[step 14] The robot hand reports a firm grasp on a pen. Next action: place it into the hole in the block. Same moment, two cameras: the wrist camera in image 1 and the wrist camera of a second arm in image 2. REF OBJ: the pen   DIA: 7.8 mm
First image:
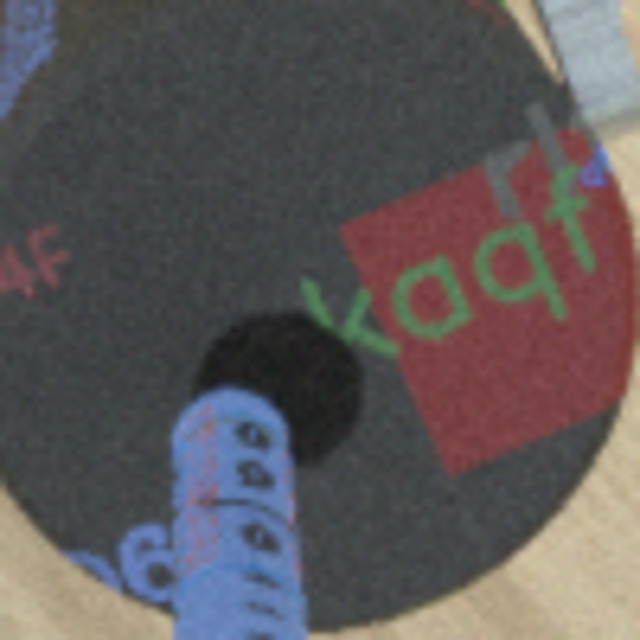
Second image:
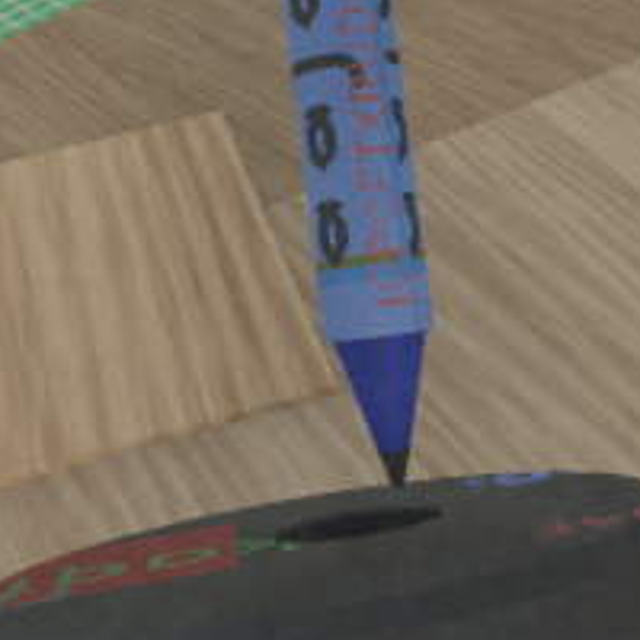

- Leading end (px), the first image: (227, 389)
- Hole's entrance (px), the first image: (279, 393)
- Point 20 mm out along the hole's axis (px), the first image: (301, 498)
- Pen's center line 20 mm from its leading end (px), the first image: (232, 499)
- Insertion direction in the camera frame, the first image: [-0.03, -0.35, 0.94]
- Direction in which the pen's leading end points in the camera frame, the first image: [0.00, -0.37, 0.93]
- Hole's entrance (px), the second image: (357, 522)
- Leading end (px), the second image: (398, 487)
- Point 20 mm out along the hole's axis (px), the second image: (311, 243)
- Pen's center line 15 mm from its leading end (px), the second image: (371, 272)
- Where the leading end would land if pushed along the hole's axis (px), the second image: (404, 520)
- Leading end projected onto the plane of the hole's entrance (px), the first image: (226, 378)

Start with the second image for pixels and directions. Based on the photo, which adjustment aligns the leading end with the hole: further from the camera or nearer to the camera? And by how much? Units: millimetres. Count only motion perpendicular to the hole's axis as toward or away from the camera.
2 mm further

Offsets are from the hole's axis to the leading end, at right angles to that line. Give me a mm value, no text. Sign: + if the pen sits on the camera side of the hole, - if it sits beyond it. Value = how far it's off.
2

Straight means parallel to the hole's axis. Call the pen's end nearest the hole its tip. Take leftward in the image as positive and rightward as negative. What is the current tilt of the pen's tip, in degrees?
2°

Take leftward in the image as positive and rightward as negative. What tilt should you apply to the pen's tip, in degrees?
-2°

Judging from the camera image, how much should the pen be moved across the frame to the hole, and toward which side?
3 mm toward the left

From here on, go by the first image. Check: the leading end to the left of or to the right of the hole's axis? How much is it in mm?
4 mm left

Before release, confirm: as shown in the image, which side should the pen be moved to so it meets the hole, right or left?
Right

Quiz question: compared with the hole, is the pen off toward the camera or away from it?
Toward it

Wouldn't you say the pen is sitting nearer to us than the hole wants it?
Yes

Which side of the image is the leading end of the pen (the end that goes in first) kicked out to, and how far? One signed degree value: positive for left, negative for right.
-2°
